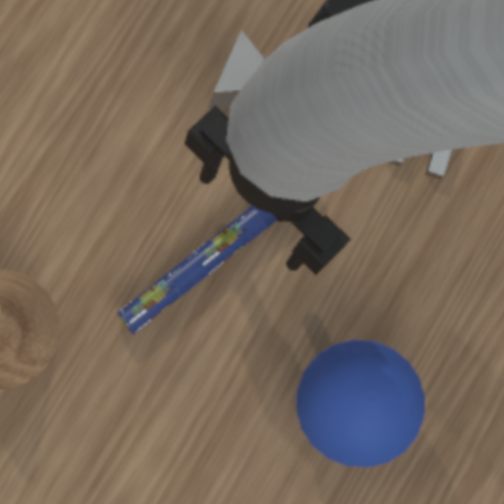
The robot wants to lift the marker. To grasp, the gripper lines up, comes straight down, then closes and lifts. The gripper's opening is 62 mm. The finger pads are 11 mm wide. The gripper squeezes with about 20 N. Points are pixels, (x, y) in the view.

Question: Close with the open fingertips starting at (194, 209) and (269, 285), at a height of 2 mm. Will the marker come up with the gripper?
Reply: Yes.
